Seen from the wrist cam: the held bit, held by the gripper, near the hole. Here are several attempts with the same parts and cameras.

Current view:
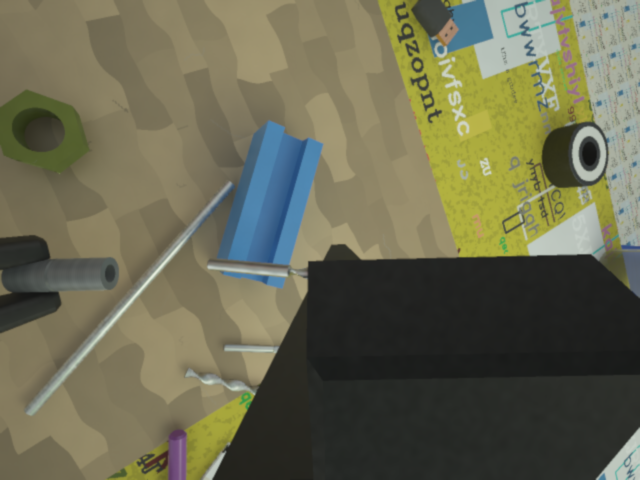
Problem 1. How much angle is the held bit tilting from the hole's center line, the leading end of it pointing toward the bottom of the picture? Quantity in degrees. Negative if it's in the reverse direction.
-6.5
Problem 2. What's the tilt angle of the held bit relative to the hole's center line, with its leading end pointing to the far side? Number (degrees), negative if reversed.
10.4
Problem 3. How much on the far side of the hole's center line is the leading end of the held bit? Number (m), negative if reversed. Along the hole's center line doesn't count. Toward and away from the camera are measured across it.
0.0031
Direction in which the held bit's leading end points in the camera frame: [-0.98, -0.07, 0.20]

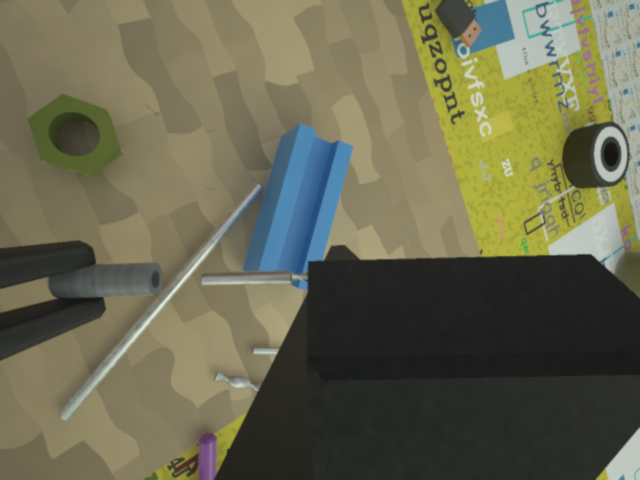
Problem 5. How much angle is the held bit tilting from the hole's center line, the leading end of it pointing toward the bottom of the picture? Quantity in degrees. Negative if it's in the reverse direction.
-0.3
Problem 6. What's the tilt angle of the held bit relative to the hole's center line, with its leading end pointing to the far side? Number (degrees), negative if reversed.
0.0
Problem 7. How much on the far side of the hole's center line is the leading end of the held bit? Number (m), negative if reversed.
-0.0035
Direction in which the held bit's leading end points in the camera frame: [-1.00, 0.03, 0.02]

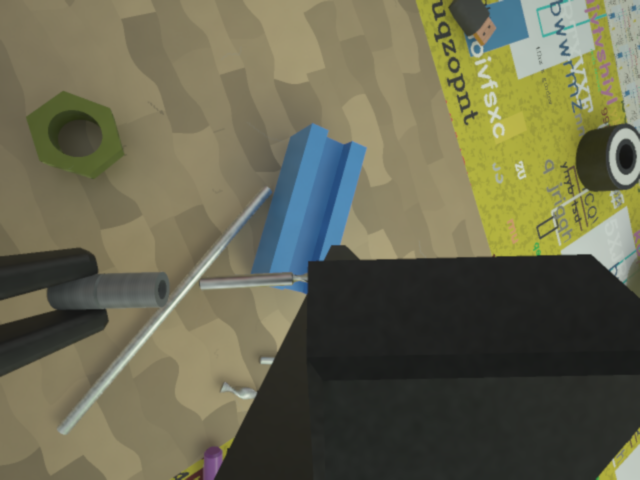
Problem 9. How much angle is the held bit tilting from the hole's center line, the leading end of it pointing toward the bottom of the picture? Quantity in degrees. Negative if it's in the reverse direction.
1.7
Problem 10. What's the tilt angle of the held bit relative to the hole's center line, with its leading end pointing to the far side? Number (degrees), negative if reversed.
-4.1
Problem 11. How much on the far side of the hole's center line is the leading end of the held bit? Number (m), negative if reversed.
0.0003
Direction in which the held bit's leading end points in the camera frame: [-1.00, 0.05, -0.06]

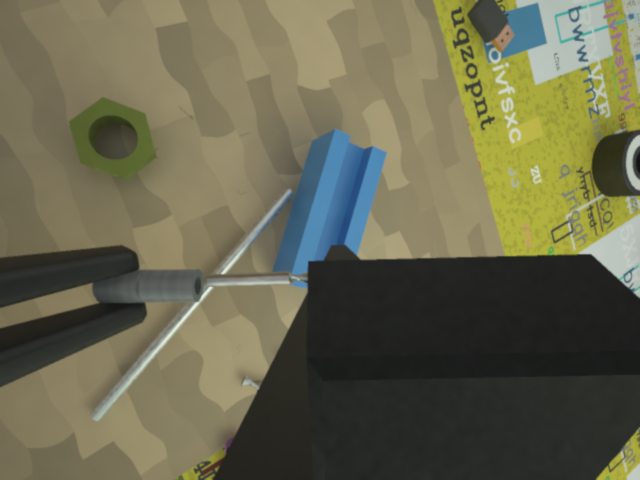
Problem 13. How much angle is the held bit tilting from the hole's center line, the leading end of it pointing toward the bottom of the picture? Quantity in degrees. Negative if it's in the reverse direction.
1.4
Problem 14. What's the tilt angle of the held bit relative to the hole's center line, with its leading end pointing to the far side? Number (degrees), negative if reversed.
6.9
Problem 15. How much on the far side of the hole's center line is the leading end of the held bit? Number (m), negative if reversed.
0.0018
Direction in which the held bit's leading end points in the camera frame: [-0.99, 0.05, 0.15]

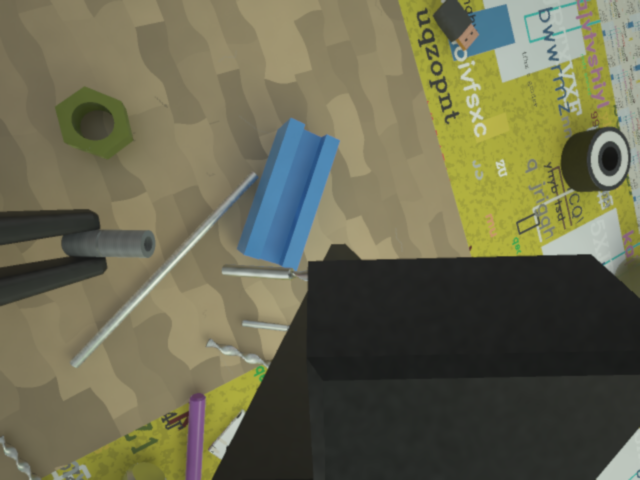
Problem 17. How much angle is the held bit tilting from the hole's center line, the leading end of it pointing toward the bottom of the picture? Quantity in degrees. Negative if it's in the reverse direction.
-1.0
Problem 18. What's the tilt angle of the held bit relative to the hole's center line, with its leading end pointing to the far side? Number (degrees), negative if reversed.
21.0
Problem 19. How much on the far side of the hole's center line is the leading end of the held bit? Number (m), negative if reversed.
-0.0039
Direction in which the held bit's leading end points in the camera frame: [-0.90, -0.01, 0.44]

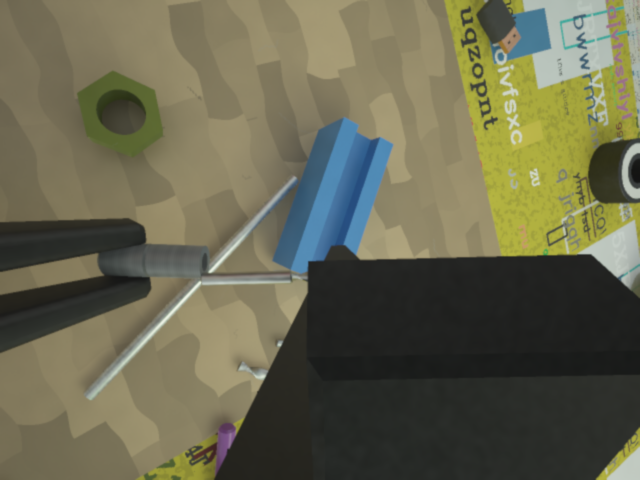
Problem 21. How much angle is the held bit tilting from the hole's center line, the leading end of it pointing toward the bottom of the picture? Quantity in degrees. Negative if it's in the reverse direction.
3.4
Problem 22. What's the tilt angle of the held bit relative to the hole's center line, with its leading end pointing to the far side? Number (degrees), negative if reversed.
0.5
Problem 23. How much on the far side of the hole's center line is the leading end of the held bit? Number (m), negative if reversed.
-0.0021
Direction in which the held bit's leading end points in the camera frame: [-1.00, 0.03, 0.02]

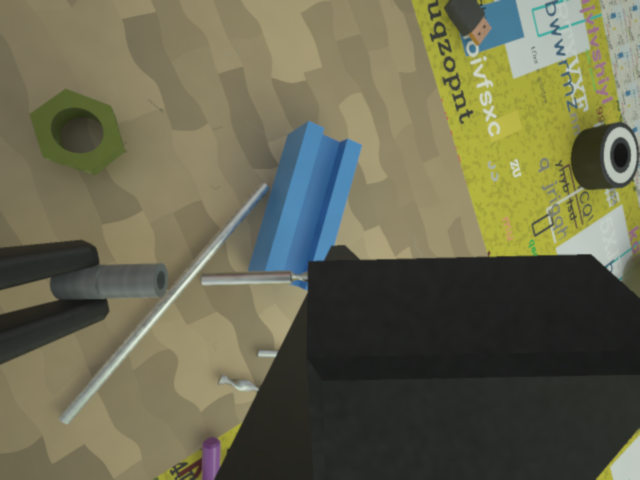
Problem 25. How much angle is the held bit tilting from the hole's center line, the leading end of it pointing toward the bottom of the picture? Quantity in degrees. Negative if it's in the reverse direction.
0.0
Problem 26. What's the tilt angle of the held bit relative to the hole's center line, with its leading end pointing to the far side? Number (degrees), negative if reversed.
0.0
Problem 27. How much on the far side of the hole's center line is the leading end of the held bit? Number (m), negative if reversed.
0.0000
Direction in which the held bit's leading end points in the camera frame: [-1.00, 0.03, 0.02]

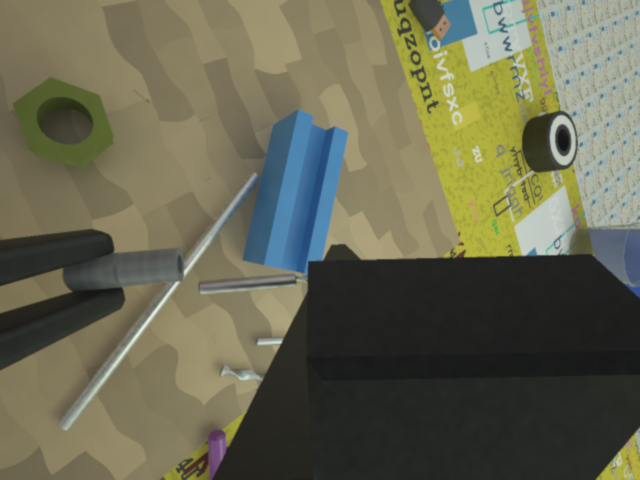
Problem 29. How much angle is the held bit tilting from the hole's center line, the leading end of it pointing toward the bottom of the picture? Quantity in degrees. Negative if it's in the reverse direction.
-1.2
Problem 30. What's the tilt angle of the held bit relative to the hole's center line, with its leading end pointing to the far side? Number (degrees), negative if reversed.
-5.7
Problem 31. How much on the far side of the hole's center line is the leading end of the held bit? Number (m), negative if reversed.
-0.0084
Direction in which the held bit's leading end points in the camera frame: [-0.98, 0.06, -0.20]
